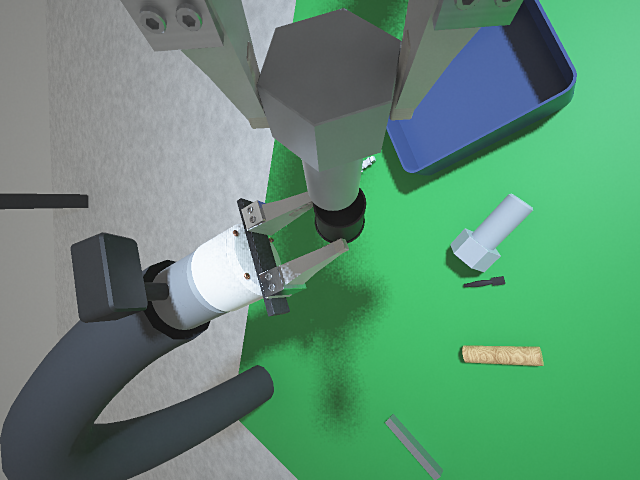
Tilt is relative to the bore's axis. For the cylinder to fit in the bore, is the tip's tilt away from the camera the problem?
No

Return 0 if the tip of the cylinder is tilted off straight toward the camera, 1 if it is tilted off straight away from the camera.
0

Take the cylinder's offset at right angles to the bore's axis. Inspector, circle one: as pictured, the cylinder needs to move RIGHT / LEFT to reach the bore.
Right

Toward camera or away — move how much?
4.2 mm toward the camera.

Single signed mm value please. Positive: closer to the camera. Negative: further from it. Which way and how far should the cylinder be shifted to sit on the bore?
4.2

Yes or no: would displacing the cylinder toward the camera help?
Yes
